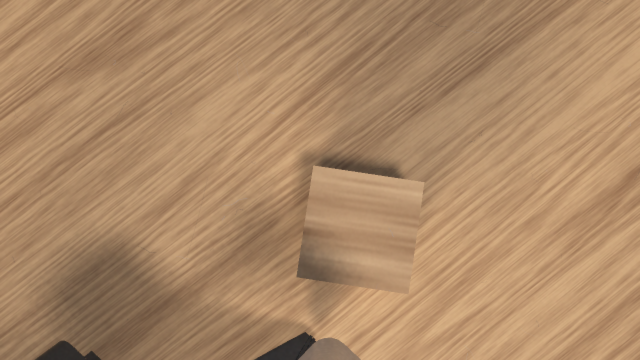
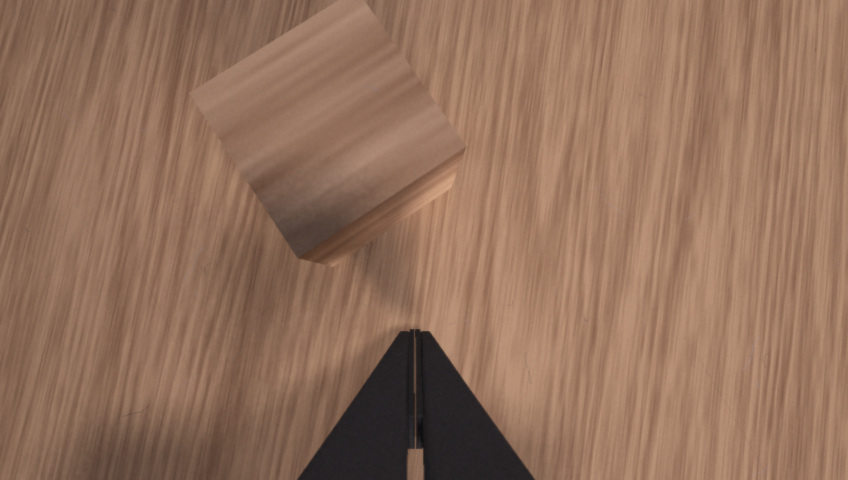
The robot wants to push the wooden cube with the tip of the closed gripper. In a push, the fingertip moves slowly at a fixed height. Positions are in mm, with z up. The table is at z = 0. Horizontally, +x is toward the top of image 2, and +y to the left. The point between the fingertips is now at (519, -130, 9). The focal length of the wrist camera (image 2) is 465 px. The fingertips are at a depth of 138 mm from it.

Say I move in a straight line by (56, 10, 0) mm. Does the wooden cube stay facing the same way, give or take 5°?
No.

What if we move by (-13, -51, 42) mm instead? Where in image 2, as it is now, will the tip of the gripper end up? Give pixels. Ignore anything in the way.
(662, 431)

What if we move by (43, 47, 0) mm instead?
(261, 199)

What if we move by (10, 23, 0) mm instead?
(335, 308)
